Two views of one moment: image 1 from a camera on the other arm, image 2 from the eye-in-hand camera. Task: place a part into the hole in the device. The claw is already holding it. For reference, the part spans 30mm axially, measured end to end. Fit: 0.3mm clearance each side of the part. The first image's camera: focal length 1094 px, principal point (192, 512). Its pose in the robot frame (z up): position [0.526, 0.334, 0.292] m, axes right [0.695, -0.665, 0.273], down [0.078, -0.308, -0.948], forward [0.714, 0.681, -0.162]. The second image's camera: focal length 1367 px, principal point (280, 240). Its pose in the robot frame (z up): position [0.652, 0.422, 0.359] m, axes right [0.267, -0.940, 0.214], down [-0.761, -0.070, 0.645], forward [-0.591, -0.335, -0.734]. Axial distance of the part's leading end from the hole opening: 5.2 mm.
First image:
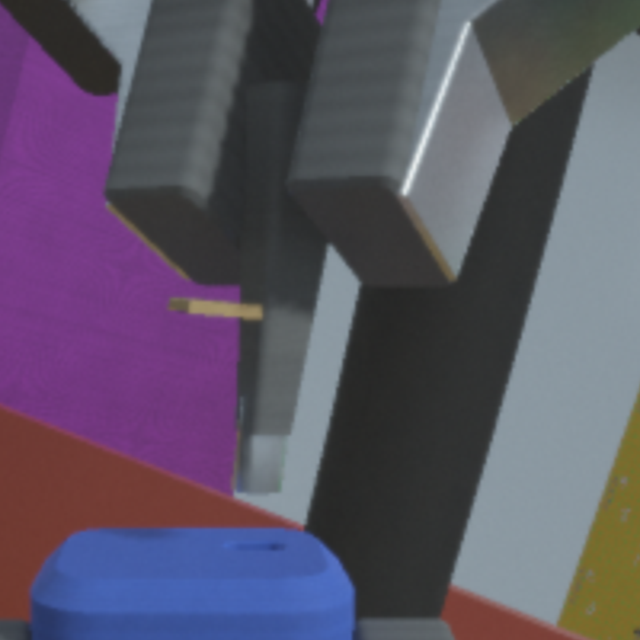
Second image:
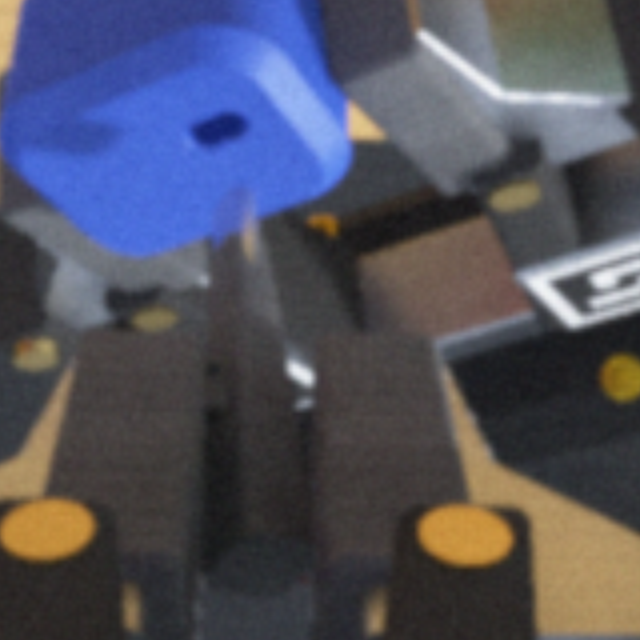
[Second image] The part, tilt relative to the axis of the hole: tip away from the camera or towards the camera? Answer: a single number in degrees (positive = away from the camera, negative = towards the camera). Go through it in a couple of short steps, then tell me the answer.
If it were straight, the part would be seen about 50° from end-on
It's seen about 47° from end-on
Its back end leans 50 - 47 = 3° towards the camera, so its tip points away from the camera
Answer: +3
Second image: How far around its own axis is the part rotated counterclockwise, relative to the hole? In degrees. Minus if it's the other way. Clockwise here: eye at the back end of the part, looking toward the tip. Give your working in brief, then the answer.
Across its tip, its midline runs from (220, 199) to (245, 207)
Matched to the hole, that would run from (225, 195) to (240, 211)
So it's rolled about 31° counterclockwise
Answer: +31
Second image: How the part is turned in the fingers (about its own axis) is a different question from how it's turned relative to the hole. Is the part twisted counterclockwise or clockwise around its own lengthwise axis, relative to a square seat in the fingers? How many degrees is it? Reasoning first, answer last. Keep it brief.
Across its tip, its midline runs from (220, 199) to (245, 207)
Square in the fingers, that would run from (218, 204) to (246, 203)
So it's rolled about 28° clockwise
Answer: 28 degrees clockwise
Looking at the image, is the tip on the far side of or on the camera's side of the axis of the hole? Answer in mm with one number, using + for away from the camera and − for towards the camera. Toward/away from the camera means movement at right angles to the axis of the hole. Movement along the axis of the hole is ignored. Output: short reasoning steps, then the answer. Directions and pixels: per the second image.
The second image: tip at (232, 203), hole at (216, 131)
The first image: tip at (256, 490), hole at (254, 545)
Let g be the gap along the axis, d the offset away from the second image's camera, and s the offset to the right in the second image
s ≈ 1.4 mm
In the second image it looks 5.4 mm out along the axis: 0.73 g + 0.68 d - 0.01 s = 5.4
In the first image it looks 4.4 mm out along the axis: 0.97 g - 0.21 d - 0.12 s = 4.4
Solving: g = 5.2 mm, d = 2.4 mm
Answer: +2.4
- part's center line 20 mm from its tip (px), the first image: (285, 234)
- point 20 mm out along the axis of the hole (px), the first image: (257, 301)
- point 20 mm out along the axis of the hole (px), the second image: (206, 348)
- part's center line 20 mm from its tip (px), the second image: (251, 425)
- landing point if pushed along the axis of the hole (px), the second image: (234, 153)
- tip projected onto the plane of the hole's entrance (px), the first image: (255, 553)
